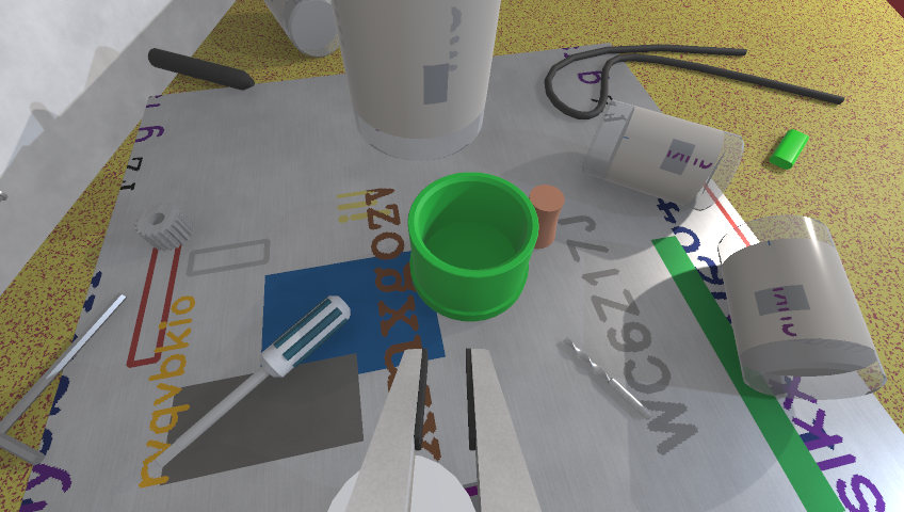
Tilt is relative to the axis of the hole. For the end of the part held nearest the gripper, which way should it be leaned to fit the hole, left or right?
left
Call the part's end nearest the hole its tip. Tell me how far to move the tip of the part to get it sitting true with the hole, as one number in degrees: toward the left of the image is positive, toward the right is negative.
-2°
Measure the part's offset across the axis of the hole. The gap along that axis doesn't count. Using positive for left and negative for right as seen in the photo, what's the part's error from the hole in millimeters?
+24 mm
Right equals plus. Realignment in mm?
24 mm
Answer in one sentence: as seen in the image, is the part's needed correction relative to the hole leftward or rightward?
Its needed correction is rightward.
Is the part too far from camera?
Yes
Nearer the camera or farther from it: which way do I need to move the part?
Nearer the camera.
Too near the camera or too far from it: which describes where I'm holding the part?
Too far from it.
